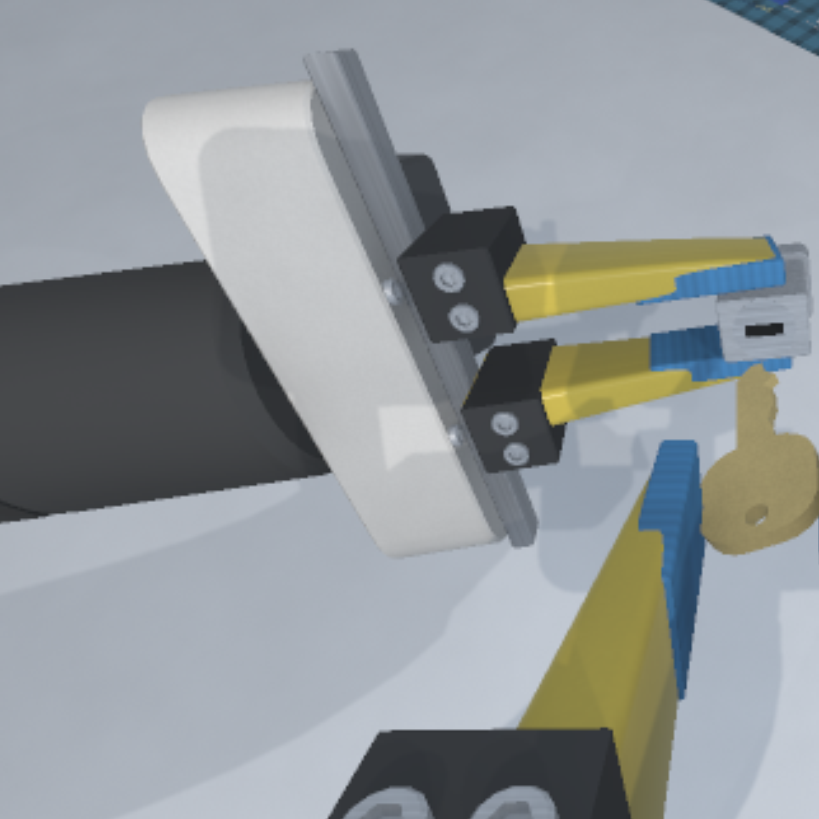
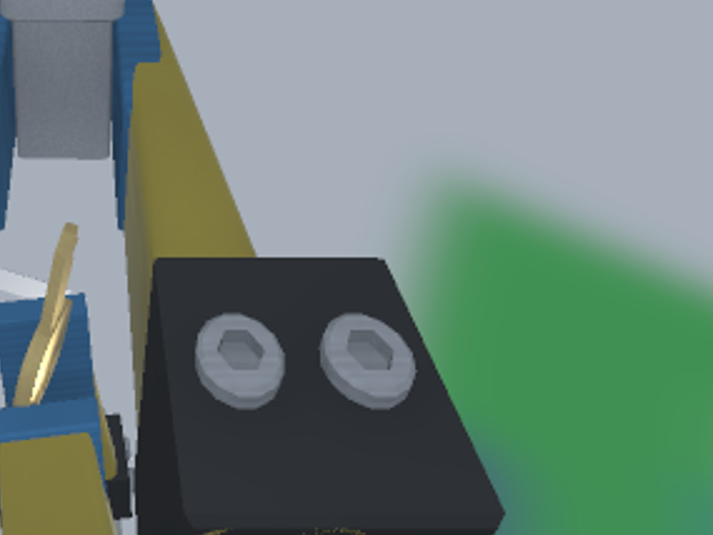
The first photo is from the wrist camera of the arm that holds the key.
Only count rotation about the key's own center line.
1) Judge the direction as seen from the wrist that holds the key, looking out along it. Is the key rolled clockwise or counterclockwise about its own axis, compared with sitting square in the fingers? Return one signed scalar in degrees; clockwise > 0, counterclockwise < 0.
-24
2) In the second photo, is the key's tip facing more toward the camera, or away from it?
Toward
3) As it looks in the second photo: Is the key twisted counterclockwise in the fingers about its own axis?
No
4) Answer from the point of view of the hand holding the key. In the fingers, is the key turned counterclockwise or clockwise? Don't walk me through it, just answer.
Counterclockwise
